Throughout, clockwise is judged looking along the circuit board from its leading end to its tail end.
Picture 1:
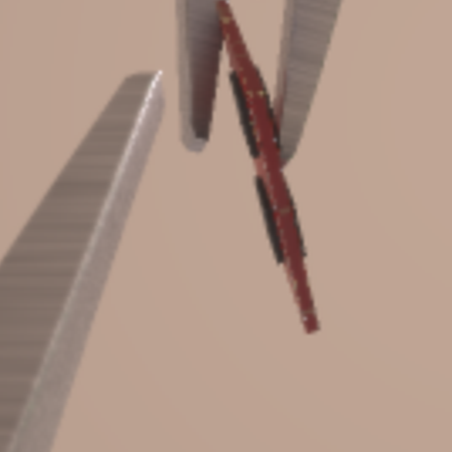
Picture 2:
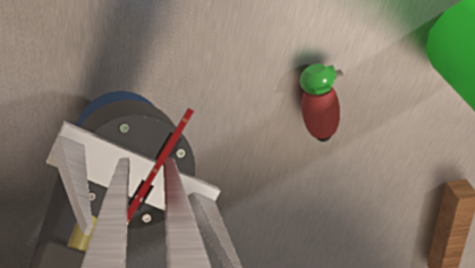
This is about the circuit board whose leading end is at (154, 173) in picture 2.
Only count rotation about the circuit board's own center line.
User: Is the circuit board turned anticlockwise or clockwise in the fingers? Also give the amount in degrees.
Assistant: 31° anticlockwise
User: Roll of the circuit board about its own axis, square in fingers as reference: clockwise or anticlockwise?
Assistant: Anticlockwise
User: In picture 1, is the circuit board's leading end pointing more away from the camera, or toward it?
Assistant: Toward
